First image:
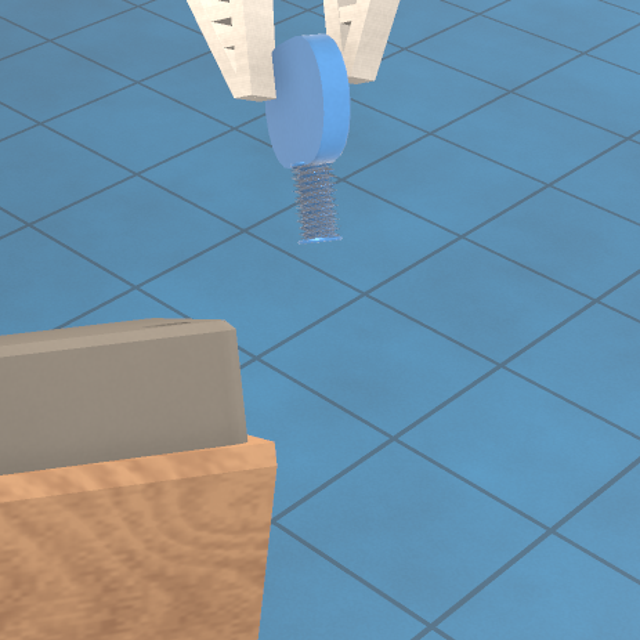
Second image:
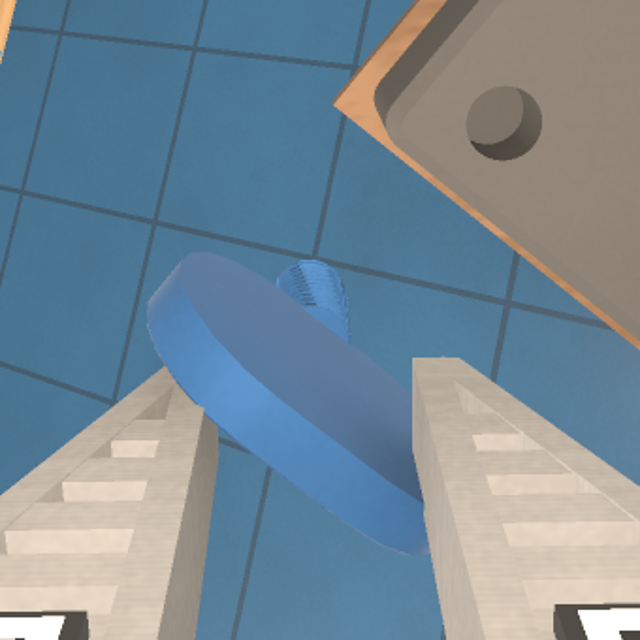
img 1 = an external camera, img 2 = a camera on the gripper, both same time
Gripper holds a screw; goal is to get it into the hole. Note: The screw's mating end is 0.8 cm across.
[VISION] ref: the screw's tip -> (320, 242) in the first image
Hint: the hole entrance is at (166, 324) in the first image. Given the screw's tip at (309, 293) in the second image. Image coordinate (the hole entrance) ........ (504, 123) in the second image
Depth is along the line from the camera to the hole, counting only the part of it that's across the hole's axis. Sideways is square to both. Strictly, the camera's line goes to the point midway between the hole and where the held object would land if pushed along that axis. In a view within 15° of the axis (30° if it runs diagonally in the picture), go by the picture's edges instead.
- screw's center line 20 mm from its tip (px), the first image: (308, 128)
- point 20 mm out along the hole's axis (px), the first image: (154, 212)
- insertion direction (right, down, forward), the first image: [0.11, 0.99, 0.03]
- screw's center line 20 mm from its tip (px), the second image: (311, 371)
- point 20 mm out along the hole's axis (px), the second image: (546, 160)
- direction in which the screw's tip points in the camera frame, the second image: [0.02, -0.19, 0.98]
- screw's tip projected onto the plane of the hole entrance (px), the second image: (308, 259)
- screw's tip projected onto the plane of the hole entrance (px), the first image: (327, 307)
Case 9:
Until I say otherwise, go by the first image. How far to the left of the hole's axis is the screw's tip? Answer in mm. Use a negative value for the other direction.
-28.3
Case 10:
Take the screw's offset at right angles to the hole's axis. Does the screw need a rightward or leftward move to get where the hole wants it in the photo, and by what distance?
Leftward, 28.3 mm
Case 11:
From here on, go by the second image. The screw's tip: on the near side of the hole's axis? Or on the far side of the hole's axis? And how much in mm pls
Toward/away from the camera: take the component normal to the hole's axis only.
far side, 6.3 mm
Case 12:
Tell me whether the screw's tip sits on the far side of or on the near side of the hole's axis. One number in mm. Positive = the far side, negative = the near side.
+6.3
